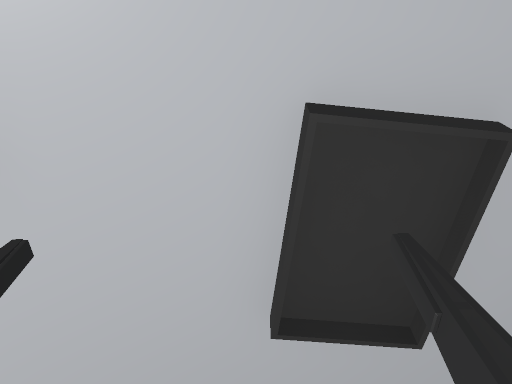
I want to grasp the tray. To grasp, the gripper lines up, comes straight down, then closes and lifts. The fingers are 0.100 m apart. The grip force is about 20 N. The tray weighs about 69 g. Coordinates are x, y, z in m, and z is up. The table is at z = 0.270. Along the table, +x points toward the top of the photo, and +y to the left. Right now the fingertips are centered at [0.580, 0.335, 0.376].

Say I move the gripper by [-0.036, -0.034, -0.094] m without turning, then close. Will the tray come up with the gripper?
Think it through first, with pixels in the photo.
Open fingertips: [203, 195] and [388, 192]
Their height above the table: 0.011 m
Way in: clear.
The fingers overlap it by 0.007 m from their tips.
Width at the pads: 0.004 m
Once gripped, the pads press on it head-on.
Weight: about 69 g
Center of mass: [369, 238], 0.057 m horizontally from the middle of where it's gripped
The pads can hold that.
Answer: Yes
